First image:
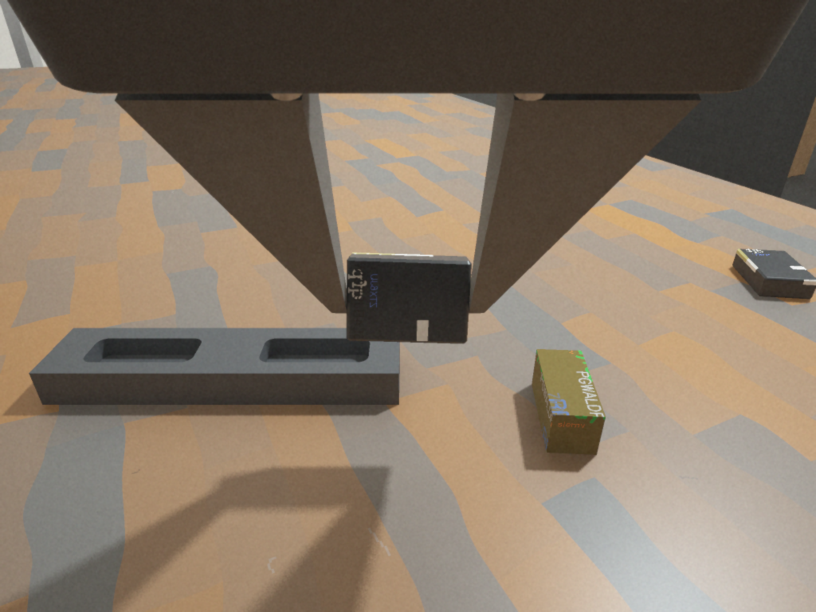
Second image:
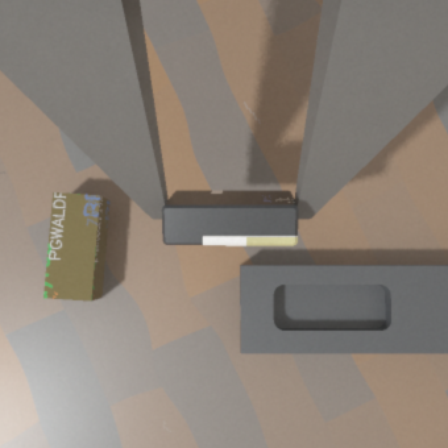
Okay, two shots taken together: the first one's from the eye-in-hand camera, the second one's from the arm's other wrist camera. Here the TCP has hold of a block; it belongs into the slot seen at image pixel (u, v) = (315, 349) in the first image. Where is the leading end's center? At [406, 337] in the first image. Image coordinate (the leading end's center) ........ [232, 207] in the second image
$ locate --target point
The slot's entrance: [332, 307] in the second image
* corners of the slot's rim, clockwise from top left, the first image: [266, 338], [370, 338], [368, 362], [256, 362]
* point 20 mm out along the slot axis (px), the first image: [310, 298]
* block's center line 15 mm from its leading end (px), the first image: [408, 283]
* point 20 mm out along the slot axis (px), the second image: [345, 313]
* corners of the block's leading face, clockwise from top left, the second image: [176, 192], [289, 192], [288, 222], [176, 222]
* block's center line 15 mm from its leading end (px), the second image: [230, 219]
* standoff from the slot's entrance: 24.0 mm
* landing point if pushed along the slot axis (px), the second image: [232, 214]
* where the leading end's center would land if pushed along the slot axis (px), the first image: [406, 405]
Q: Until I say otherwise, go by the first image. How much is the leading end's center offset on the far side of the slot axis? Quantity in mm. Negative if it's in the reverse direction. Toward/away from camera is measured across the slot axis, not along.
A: -32.2
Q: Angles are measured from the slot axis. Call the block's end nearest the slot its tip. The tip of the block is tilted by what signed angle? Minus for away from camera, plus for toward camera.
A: +16°
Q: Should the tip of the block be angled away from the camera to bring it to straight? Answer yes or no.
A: yes
